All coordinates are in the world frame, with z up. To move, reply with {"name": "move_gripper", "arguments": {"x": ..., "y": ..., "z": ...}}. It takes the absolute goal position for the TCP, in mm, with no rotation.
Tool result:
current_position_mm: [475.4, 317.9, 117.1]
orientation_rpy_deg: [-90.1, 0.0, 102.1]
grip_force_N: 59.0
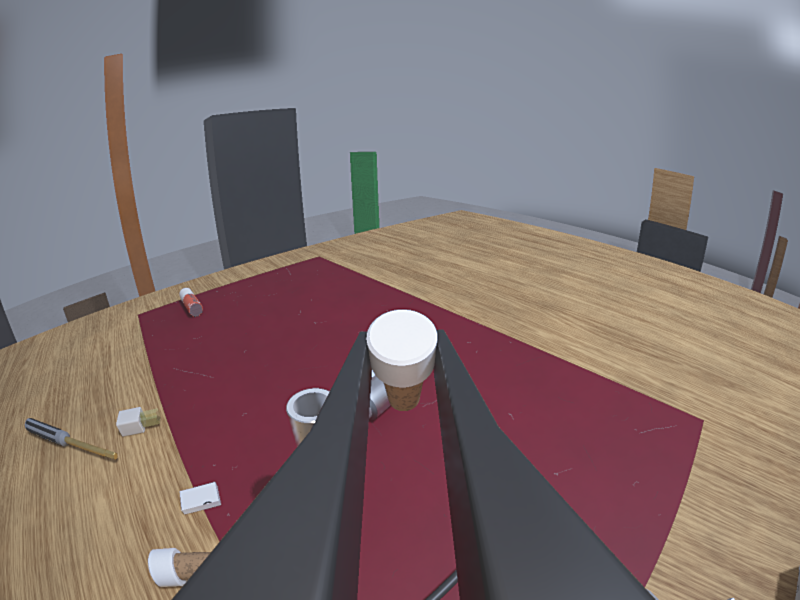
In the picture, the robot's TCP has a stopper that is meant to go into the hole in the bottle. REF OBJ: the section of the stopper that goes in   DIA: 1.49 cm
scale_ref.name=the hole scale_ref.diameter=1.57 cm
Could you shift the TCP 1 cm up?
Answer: {"name": "move_gripper", "arguments": {"x": 475.4, "y": 317.9, "z": 127.1}}

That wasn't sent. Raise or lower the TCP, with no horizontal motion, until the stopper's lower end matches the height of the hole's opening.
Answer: {"name": "move_gripper", "arguments": {"x": 475.4, "y": 317.9, "z": 109.6}}
